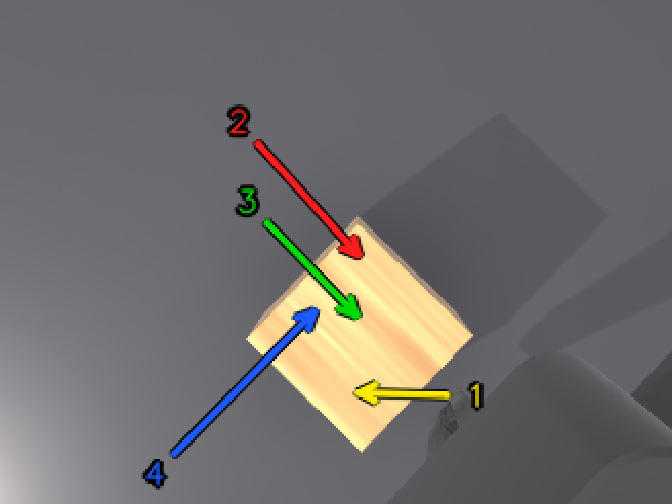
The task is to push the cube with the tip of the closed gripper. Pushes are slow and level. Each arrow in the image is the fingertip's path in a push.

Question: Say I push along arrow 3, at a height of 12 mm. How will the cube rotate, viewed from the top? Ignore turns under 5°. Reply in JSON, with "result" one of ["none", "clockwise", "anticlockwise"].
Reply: {"result": "none"}
